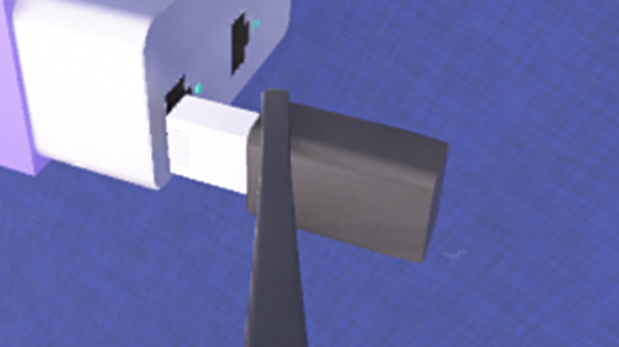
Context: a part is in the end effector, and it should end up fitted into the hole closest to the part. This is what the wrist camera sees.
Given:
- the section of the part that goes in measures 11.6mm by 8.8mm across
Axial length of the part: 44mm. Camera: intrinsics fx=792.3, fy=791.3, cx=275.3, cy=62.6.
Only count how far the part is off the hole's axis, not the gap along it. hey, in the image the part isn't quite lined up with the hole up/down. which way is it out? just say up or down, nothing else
down
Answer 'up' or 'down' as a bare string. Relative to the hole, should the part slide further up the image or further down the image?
up
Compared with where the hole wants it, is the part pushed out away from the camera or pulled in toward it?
Pulled in
